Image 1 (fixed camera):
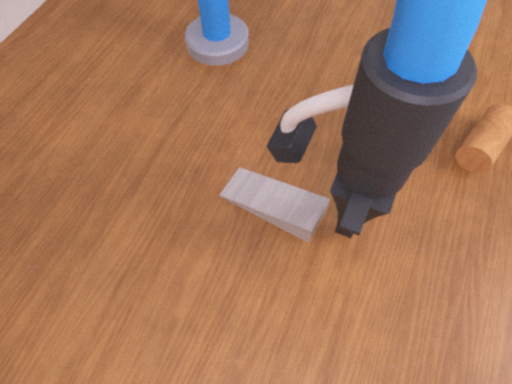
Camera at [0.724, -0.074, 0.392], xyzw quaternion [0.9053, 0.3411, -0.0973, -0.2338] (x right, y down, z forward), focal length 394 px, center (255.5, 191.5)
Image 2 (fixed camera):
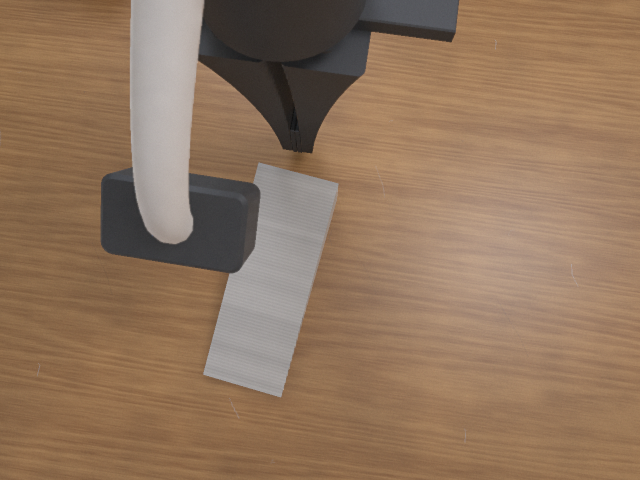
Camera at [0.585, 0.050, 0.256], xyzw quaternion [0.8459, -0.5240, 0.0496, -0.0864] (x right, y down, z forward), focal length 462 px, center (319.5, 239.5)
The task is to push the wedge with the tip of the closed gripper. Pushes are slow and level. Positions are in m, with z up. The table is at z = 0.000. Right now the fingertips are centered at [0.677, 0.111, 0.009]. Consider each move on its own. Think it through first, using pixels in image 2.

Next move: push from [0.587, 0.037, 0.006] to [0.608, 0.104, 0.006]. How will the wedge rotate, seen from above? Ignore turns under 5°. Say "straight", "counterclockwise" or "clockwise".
Center of mass: [279, 254]
Path: [347, 340] to [254, 249]
Looking along the push, its line passes 0.007 m left of the center of mass.
Pushing on the left turns it clockwise.
Answer: clockwise

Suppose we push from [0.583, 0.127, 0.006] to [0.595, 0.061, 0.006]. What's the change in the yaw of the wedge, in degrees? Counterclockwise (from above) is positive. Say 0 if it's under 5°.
Center of mass: [279, 254]
Path: [194, 272] to [313, 305]
Looking along the push, its line passes 0.021 m right of the center of mass.
Pushing on the right turns it counterclockwise.
Answer: 53

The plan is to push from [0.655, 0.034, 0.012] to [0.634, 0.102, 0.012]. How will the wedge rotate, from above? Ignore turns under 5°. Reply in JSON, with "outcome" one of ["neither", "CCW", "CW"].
Center of mass: [279, 254]
Path: [408, 229] to [278, 208]
Looking along the push, its line passes 0.025 m right of the center of mass.
Pushing on the right turns it counterclockwise.
Answer: {"outcome": "CCW"}
